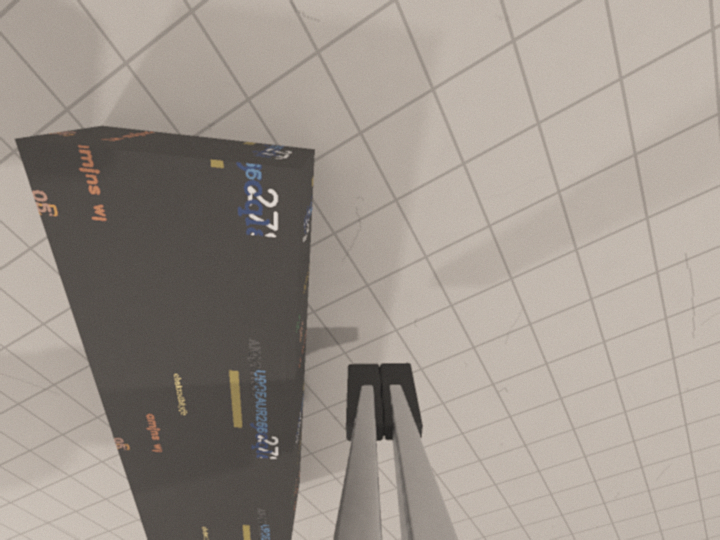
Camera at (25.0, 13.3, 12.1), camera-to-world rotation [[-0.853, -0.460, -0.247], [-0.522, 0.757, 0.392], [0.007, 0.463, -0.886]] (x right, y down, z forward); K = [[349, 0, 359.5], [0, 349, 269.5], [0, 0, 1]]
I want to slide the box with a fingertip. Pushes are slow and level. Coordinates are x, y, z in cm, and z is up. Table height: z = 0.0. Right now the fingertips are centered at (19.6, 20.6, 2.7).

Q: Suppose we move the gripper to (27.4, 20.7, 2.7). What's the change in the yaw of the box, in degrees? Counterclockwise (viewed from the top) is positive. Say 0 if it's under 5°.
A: 28

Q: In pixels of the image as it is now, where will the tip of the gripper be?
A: (164, 272)

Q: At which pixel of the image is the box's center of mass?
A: (216, 382)

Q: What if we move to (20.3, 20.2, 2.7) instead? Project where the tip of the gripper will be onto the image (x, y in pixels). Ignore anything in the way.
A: (368, 356)

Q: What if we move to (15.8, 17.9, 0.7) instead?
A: (492, 327)

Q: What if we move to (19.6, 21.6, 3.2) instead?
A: (365, 397)

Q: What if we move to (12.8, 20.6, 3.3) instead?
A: (526, 448)
